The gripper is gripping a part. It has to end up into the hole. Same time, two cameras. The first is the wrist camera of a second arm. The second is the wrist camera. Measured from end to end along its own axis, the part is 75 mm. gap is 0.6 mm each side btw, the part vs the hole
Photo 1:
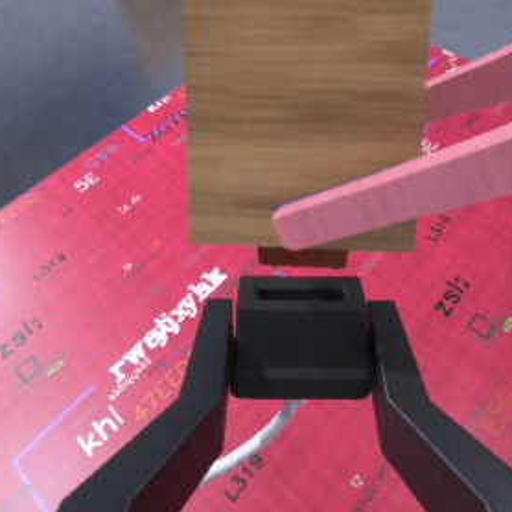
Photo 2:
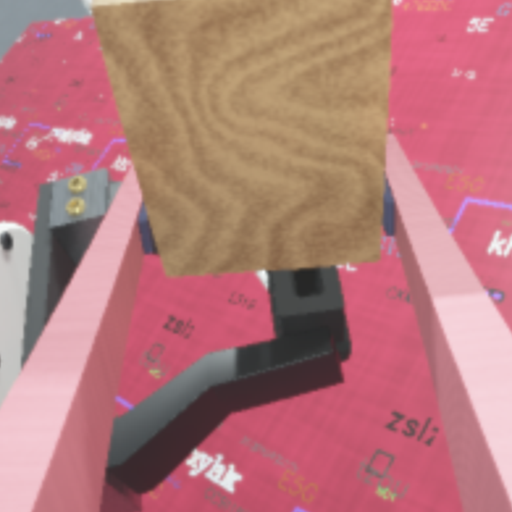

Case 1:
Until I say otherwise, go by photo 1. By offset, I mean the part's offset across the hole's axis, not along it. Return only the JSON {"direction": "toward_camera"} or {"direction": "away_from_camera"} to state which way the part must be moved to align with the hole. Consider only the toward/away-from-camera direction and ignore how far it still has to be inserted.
{"direction": "away_from_camera"}
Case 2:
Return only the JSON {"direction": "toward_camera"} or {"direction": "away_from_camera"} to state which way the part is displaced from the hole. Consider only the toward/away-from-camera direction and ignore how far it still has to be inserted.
{"direction": "toward_camera"}
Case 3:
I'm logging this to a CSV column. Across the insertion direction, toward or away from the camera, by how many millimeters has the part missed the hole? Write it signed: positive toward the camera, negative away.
5.9
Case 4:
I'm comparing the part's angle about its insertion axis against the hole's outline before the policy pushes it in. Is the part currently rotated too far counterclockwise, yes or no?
No.
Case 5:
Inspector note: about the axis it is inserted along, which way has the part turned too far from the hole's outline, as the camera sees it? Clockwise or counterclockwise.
clockwise
